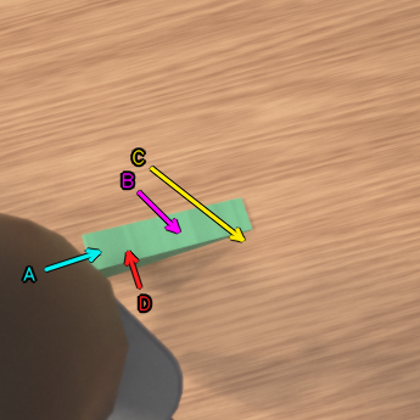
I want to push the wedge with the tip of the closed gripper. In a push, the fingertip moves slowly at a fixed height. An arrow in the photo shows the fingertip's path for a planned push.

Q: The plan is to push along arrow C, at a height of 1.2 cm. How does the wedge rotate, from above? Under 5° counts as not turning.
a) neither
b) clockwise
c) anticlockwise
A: b
